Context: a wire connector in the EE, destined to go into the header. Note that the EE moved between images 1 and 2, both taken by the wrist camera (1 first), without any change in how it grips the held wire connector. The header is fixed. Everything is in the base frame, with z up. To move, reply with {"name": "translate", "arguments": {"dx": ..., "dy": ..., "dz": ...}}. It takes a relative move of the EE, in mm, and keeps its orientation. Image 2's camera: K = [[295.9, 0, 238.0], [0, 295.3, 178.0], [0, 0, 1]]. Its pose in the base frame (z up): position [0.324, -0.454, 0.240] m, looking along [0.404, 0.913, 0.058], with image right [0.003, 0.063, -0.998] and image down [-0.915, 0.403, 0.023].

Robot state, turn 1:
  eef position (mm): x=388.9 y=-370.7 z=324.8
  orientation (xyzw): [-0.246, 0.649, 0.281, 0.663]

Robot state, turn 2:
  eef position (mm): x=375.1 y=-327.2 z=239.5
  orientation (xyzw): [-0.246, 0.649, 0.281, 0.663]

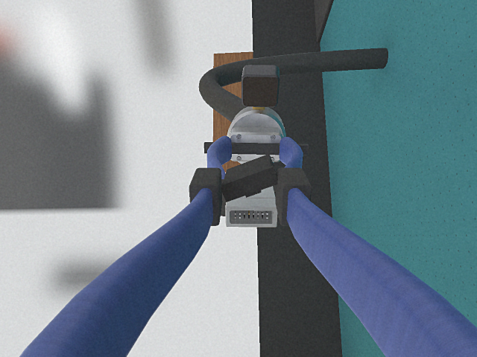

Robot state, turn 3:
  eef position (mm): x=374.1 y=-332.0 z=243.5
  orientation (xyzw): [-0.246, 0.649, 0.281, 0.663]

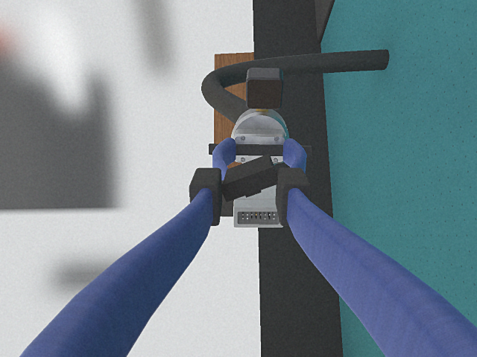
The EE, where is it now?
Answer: x=374.1 y=-332.0 z=243.5

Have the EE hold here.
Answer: {"name": "translate", "arguments": {"dx": 0.0, "dy": 0.0, "dz": 0.0}}
